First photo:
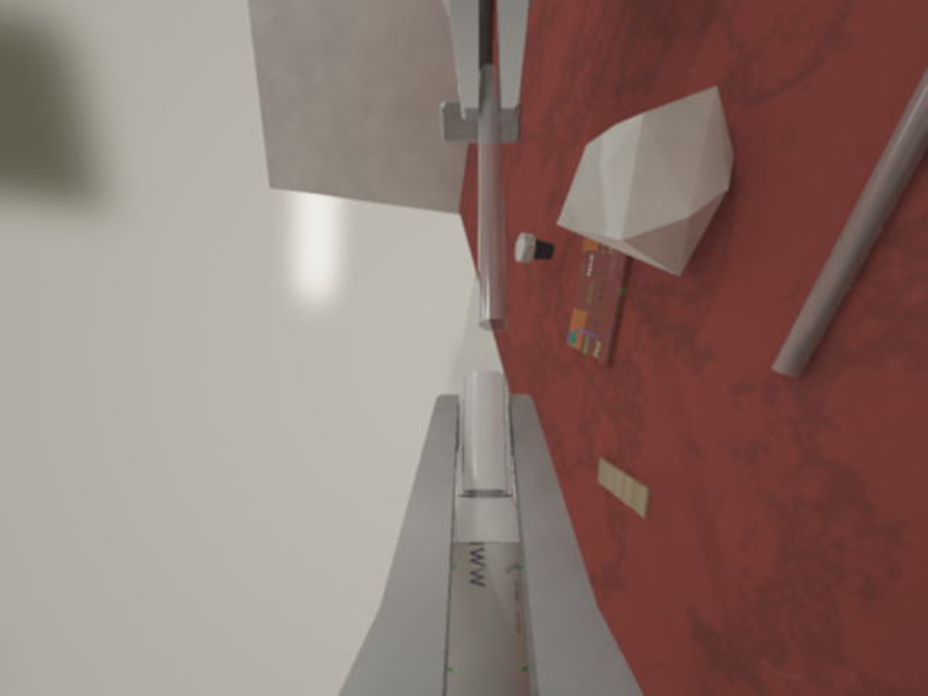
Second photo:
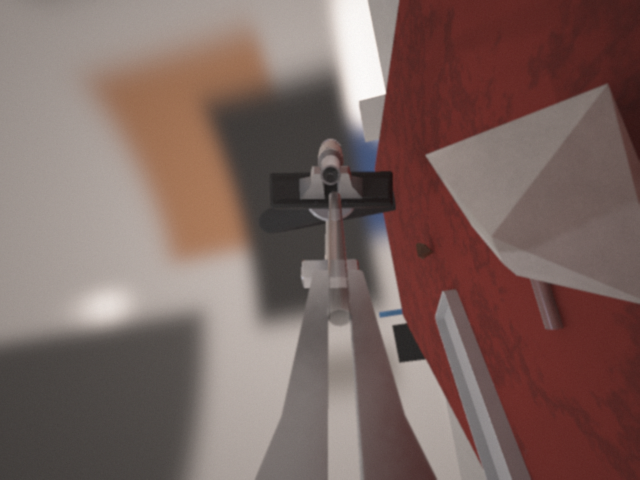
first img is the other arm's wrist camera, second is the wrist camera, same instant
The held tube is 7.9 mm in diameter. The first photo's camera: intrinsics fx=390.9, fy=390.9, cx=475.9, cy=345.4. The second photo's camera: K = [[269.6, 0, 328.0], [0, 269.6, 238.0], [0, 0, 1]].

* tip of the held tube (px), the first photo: [493, 325]
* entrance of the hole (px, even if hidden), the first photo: [483, 379]
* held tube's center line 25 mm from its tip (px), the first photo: [492, 250]
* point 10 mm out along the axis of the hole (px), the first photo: [483, 348]
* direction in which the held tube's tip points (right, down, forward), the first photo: [0.00, 0.91, -0.42]
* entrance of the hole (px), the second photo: [330, 174]
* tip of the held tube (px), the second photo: [334, 196]
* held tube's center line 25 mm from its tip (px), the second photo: [335, 211]
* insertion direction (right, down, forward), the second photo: [0.01, -0.48, 0.88]
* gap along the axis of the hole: 11.2 mm
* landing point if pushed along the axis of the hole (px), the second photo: [334, 191]
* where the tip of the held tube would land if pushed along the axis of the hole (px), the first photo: [494, 363]

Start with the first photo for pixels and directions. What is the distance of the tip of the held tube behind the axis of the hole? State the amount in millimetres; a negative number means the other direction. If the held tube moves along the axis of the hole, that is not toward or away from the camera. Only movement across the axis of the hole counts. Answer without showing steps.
-12.0

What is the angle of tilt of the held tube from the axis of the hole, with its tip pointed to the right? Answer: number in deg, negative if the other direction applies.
0

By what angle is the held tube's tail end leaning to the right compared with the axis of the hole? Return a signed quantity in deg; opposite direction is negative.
0

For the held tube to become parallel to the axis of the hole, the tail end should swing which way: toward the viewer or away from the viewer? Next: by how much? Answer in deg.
away, 1 degree

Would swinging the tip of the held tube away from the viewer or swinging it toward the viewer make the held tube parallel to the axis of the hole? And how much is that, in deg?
toward, 1 degree

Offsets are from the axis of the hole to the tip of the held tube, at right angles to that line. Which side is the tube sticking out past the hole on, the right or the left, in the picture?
right

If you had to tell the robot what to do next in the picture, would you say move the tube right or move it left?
I'd say move it left.

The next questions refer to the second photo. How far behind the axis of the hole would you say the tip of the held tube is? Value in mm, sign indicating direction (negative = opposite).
12.1

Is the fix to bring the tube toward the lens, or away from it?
Toward the lens, 12.1 mm.
